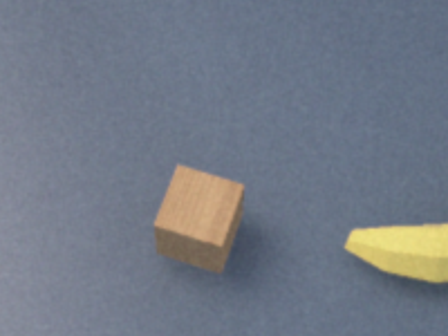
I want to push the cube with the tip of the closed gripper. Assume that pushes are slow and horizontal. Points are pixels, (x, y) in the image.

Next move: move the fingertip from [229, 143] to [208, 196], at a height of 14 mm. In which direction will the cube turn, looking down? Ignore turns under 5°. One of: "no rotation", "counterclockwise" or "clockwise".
no rotation
